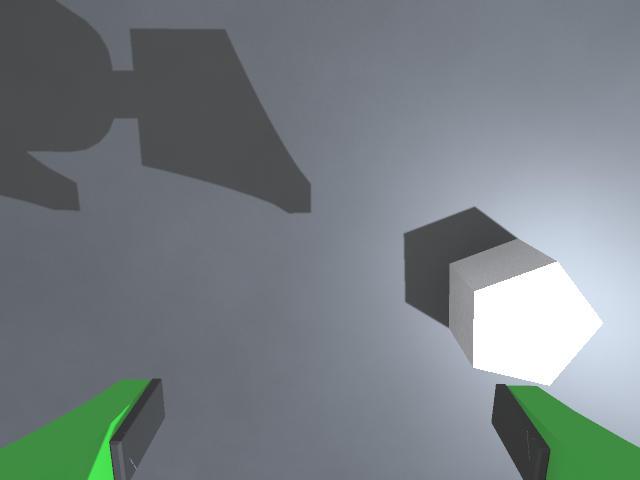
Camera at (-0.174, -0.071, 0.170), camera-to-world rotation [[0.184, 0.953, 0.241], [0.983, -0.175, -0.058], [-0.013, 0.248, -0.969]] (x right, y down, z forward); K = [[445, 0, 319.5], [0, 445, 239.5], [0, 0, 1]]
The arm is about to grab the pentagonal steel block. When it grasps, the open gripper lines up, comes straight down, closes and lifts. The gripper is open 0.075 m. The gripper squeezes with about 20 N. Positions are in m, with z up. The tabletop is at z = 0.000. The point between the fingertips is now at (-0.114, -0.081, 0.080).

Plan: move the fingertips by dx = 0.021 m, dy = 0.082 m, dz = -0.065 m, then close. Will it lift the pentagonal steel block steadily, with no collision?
Yes.
